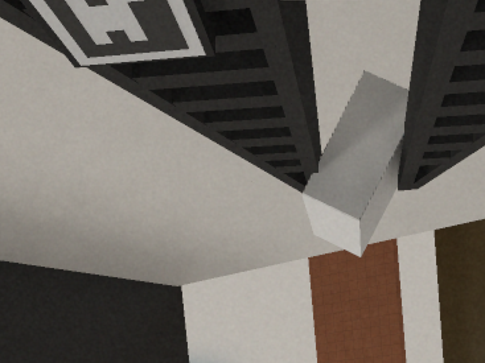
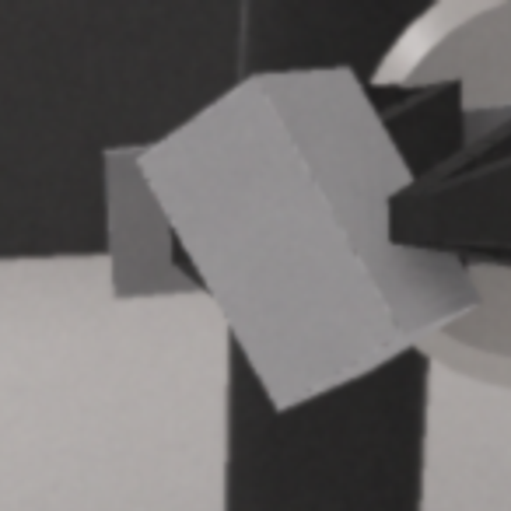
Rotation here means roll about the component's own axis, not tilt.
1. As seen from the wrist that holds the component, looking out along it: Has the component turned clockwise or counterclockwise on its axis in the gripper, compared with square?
clockwise
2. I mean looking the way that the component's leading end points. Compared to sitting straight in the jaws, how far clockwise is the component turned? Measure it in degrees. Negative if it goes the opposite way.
27.3
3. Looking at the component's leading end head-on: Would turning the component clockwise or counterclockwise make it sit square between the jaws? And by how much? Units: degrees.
clockwise, 27.3 degrees
